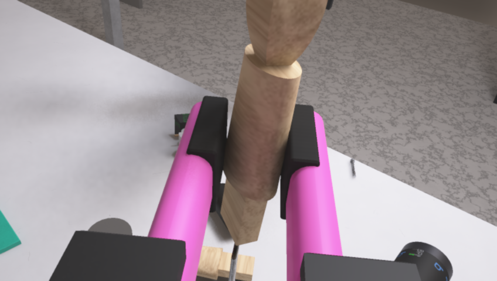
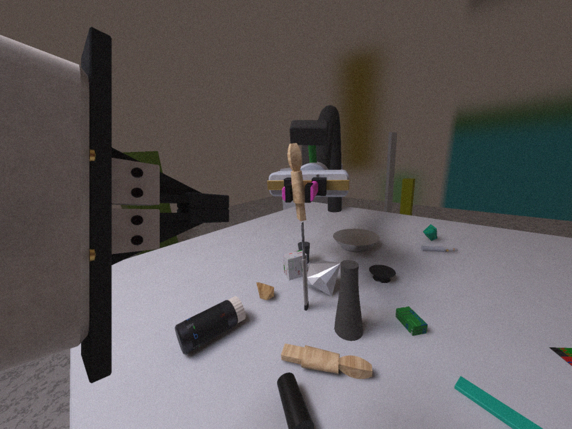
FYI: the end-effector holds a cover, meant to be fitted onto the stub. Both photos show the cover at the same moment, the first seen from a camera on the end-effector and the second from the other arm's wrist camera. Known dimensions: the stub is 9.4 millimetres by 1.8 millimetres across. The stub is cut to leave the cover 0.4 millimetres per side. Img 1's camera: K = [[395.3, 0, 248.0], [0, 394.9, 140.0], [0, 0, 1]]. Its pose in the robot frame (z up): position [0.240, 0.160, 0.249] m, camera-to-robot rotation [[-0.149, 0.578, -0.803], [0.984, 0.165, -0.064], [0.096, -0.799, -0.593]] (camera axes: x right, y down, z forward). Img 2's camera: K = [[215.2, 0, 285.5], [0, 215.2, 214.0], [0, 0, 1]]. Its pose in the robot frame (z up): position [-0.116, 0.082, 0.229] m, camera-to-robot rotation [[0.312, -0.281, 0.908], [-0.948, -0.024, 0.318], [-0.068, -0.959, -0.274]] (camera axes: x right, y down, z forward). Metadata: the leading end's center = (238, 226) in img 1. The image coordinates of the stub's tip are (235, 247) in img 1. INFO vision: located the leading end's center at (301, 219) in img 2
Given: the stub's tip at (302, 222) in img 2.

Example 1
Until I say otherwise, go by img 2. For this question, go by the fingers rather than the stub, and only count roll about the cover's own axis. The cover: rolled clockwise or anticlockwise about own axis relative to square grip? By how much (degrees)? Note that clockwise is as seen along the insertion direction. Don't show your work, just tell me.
27 degrees anticlockwise

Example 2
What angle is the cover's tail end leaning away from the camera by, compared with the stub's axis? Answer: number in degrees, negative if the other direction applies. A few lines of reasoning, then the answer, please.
If it were straight, the cover would be seen about 73° from end-on
It's seen about 72° from end-on
Its tail end leans 73 - 72 = 1° nearer to the camera, so its leading end points further from the camera
So: -1

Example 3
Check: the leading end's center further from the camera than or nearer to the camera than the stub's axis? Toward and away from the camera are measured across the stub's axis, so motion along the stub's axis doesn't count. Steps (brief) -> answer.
Img 2: leading end at (301, 219), stub at (302, 222)
Img 1: leading end at (238, 226), stub at (235, 247)
Let g be the gap along the axis, d the offset away from img 2's camera, and s the offset to the right in img 2
s ≈ -0.8 mm
In img 2 it looks 4.8 mm out along the axis: 0.95 g + 0.32 d = 4.8
In img 1 it looks 7.3 mm out along the axis: 0.62 g - 0.77 d - 0.14 s = 7.3
Solving: g = 6.4 mm, d = -4.1 mm
So: nearer

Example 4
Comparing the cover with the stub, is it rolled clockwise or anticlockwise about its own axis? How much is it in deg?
32 degrees anticlockwise

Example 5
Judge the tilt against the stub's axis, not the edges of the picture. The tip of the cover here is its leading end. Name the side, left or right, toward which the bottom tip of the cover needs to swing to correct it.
left

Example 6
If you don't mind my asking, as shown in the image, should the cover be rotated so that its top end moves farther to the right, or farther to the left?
Its top end should move 3° farther to the right.
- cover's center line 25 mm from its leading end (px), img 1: (249, 172)
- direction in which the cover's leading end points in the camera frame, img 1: [-0.15, 0.80, 0.57]
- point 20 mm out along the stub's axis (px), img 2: (301, 208)
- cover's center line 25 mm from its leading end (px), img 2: (299, 200)
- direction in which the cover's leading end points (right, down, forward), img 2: [0.13, 0.95, 0.28]
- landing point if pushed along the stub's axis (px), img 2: (301, 223)
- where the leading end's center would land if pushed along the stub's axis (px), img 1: (236, 238)

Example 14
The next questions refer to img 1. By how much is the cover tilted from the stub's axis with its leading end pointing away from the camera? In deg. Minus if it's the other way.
-1
